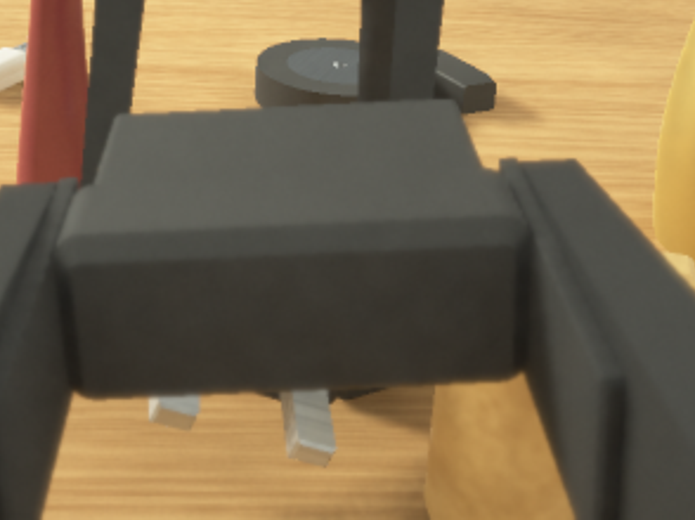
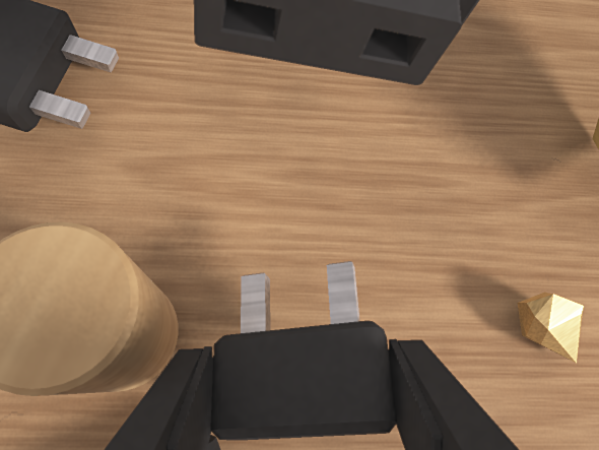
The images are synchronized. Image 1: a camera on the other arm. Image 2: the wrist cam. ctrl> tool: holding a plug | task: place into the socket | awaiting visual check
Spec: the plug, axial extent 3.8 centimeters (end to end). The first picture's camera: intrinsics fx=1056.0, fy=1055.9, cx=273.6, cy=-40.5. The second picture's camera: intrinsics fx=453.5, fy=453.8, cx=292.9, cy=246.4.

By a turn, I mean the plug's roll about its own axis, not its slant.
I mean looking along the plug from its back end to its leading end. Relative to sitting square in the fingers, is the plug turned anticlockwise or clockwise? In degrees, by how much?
13.7° anticlockwise
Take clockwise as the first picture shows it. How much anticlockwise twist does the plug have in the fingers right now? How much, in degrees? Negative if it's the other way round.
-13.7
